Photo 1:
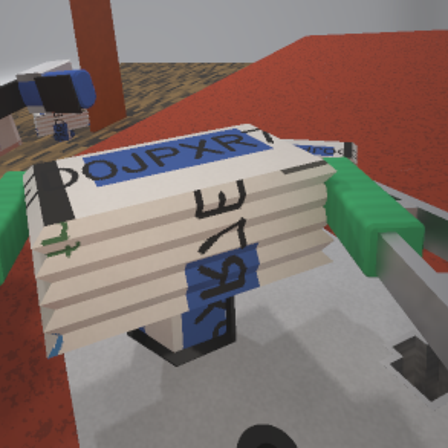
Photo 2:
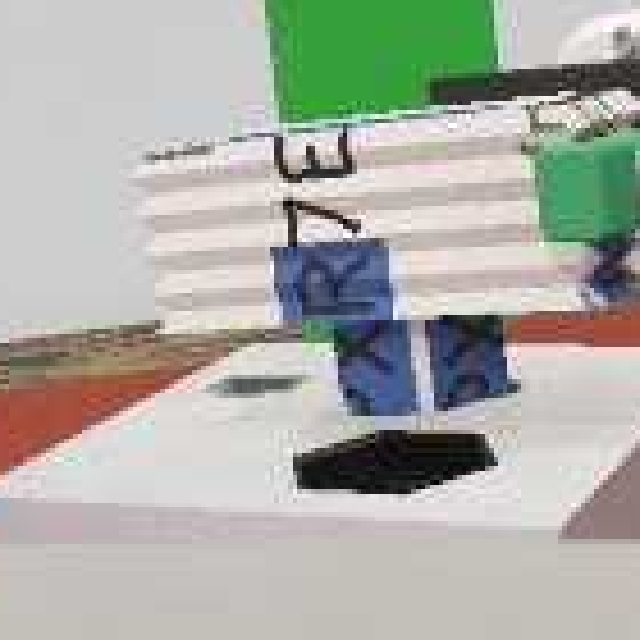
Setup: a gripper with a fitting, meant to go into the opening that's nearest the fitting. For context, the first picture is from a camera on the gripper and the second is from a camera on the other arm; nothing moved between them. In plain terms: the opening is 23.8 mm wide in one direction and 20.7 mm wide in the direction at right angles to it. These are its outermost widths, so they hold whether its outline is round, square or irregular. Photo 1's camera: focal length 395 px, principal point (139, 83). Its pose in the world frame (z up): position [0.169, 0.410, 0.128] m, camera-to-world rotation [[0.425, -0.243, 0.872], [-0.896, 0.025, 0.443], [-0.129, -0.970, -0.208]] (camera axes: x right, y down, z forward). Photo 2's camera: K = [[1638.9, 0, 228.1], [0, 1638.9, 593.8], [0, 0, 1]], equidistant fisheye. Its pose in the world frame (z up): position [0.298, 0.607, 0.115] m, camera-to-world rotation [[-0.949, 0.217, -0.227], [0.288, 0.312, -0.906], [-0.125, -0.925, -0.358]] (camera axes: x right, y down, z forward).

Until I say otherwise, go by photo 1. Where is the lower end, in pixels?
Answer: (179, 309)
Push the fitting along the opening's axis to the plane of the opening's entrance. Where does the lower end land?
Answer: (182, 334)
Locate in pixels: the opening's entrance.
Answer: (182, 312)
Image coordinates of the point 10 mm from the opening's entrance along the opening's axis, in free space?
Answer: (177, 273)
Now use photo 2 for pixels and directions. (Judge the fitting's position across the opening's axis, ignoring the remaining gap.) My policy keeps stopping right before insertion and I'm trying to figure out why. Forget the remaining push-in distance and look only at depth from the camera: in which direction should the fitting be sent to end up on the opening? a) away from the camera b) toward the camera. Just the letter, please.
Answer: b
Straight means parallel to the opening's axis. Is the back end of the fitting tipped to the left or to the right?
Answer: left
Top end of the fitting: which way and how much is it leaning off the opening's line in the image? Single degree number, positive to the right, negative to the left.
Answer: -2°
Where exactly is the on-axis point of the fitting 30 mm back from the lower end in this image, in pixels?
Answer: (387, 133)
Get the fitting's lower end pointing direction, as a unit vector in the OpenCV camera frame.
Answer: [0.16, 0.94, 0.31]
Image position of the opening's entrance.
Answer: (392, 460)
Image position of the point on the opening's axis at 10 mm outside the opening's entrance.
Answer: (383, 374)
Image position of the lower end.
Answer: (424, 395)
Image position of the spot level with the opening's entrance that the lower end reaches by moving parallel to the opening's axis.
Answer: (429, 447)
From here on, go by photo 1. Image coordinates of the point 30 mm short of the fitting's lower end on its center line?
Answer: (171, 171)
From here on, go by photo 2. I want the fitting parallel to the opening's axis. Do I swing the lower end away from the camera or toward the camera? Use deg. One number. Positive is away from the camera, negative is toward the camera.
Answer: 3
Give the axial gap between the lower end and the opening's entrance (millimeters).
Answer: 6.2 mm
